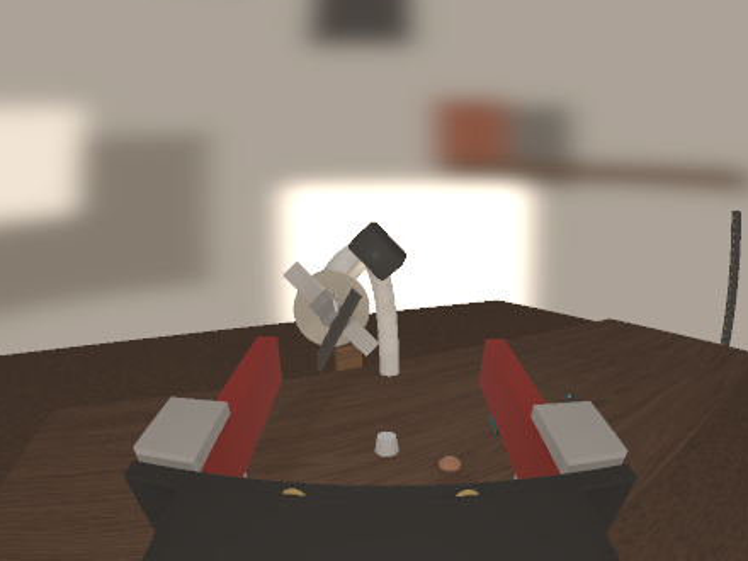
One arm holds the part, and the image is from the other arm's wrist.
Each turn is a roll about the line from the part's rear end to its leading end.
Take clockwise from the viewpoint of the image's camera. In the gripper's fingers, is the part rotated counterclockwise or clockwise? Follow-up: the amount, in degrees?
16.5° counterclockwise
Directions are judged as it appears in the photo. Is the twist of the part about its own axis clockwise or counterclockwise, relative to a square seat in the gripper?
Counterclockwise
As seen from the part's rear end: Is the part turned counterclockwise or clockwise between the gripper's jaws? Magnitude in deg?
16.5° clockwise
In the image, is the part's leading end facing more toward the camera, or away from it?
Toward
